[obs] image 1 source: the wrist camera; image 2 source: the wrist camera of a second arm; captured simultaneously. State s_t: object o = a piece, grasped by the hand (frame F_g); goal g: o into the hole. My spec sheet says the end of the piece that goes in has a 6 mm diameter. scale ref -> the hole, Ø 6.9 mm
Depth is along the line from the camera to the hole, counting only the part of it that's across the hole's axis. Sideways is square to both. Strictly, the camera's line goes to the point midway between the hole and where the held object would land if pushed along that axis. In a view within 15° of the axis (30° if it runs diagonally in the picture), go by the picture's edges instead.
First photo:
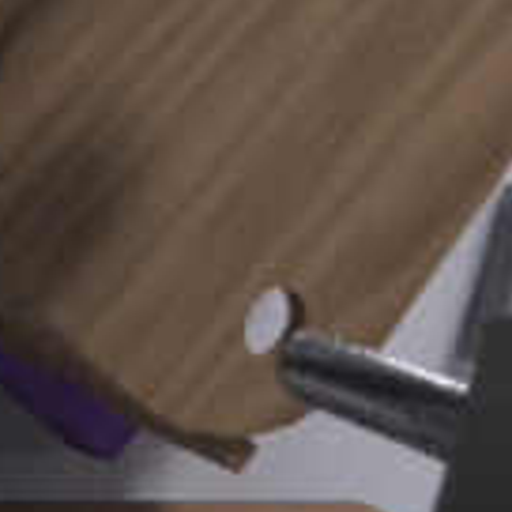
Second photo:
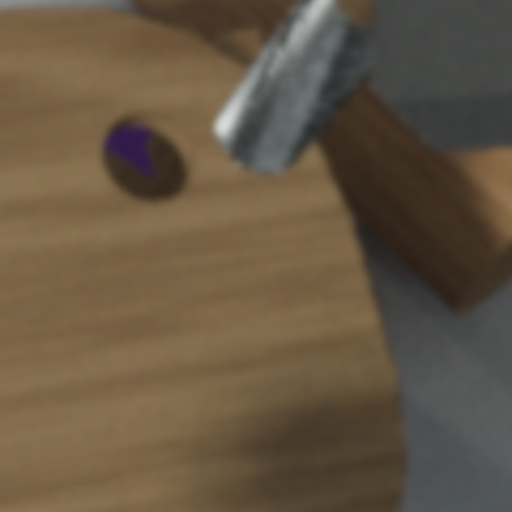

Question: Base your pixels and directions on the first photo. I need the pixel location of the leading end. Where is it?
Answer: [302, 362]
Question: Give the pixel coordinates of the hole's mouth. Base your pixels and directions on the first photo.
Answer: [276, 324]
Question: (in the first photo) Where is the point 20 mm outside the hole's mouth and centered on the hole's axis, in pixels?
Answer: [420, 372]
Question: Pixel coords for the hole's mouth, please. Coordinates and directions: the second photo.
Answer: [150, 156]
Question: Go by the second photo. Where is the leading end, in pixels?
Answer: [260, 135]
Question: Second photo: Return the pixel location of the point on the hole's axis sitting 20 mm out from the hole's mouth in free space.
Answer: [234, 38]
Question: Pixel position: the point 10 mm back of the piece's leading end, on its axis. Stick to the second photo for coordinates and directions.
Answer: [311, 68]
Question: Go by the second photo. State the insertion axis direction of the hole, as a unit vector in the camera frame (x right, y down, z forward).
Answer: [-0.07, 0.31, 0.95]
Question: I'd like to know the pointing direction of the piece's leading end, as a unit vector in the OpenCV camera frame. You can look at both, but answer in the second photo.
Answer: [-0.07, 0.35, 0.93]
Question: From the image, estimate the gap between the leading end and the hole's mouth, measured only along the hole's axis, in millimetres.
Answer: 11
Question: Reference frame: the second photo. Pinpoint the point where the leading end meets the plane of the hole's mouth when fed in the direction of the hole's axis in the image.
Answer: [213, 192]
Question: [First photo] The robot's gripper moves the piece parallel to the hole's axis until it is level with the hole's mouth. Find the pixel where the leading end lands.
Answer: [229, 336]
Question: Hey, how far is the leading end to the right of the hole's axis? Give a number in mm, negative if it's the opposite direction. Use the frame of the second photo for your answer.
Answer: +4
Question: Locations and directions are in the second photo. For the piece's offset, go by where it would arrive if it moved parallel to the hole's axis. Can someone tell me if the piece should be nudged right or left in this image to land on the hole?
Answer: It should be nudged left.
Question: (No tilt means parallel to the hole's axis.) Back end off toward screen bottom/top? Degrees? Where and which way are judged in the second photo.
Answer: Toward screen top, 2°
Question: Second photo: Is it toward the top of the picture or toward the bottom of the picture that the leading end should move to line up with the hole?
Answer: Up
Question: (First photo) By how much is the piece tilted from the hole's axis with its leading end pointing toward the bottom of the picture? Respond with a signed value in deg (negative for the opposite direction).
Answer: -2
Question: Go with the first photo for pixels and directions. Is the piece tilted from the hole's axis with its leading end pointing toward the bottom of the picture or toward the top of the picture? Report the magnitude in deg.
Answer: 2° up
